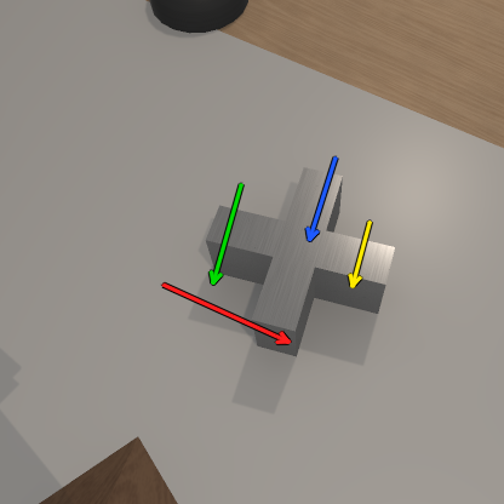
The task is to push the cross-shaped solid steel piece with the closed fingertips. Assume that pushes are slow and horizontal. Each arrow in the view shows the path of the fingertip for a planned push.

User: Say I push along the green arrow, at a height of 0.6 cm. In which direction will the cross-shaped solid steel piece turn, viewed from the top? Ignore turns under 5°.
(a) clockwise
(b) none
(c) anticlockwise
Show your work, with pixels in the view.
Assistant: The push goes from [241, 185] to [213, 282].
In the view, it goes mostly down.
The center of mass is at [300, 260]. Projected to the push's height, it's at [300, 270].
The push's line passes left of the center of mass.
Pushing down, left of the center of mass, turns it counterclockwise.
Answer: c
